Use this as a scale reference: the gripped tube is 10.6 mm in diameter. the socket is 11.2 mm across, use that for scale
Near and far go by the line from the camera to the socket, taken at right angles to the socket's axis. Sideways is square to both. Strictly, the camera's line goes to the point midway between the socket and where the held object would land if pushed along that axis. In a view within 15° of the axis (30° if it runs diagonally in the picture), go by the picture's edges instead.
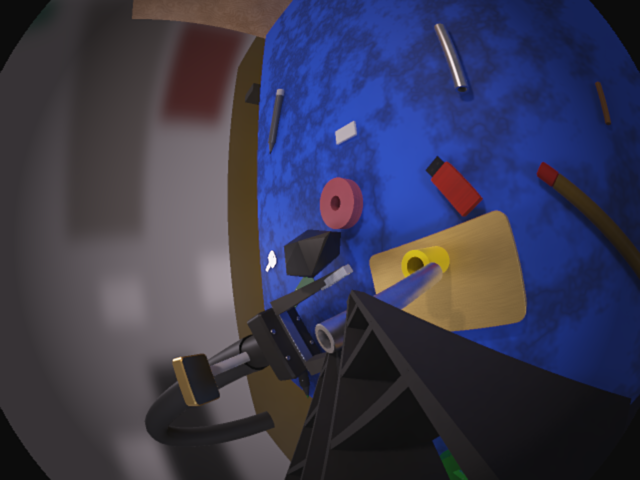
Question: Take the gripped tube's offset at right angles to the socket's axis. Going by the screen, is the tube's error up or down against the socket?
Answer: The error is down on the screen.

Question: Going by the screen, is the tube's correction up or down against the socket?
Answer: The correction is up on the screen.

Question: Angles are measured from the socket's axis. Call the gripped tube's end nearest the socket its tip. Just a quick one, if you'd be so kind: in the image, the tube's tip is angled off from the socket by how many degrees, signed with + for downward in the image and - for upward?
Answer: -8°

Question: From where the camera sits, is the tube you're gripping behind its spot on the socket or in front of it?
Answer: In front

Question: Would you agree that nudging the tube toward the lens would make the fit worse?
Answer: Yes

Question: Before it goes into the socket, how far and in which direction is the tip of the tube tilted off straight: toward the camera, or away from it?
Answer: 7° toward the camera

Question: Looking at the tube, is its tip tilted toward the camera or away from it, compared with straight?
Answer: toward
